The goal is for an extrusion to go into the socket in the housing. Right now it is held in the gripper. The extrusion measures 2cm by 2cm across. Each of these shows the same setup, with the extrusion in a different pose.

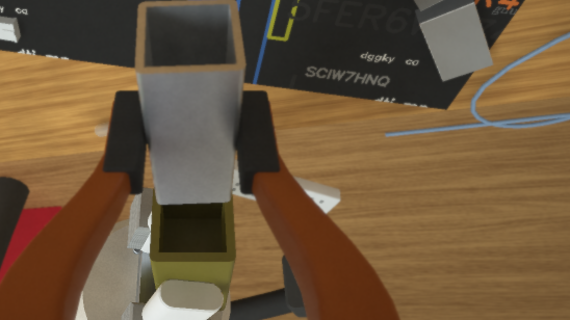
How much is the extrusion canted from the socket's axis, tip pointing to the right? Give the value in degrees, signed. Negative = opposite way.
0.9
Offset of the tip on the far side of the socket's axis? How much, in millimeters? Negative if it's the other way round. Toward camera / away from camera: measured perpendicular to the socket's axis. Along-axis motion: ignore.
3
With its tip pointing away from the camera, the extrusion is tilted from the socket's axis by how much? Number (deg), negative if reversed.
-0.1
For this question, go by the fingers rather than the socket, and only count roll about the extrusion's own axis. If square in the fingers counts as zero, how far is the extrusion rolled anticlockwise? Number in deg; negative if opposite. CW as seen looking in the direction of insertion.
1.9
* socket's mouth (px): (192,221)

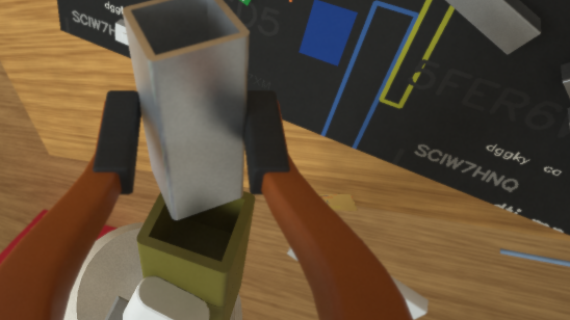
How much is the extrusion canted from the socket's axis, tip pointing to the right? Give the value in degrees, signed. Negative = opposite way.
3.0
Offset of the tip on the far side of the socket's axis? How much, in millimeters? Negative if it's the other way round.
6
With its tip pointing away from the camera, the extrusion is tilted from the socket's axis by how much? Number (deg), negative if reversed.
-0.5
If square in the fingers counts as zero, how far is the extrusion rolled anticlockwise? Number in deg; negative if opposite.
20.8
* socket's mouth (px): (197,217)

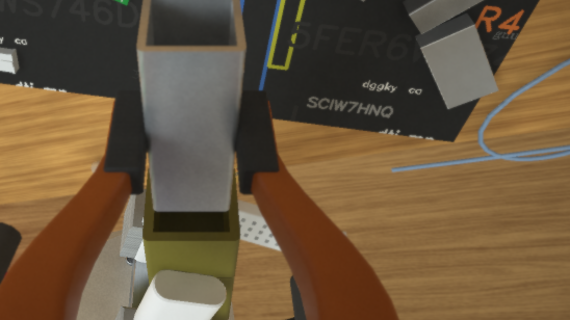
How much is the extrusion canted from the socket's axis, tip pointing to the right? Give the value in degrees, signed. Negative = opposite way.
0.0
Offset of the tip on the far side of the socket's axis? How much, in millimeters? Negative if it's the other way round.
0
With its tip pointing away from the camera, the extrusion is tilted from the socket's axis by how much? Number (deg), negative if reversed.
0.0
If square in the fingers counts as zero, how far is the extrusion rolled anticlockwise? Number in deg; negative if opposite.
0.0
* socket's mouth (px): (191,200)
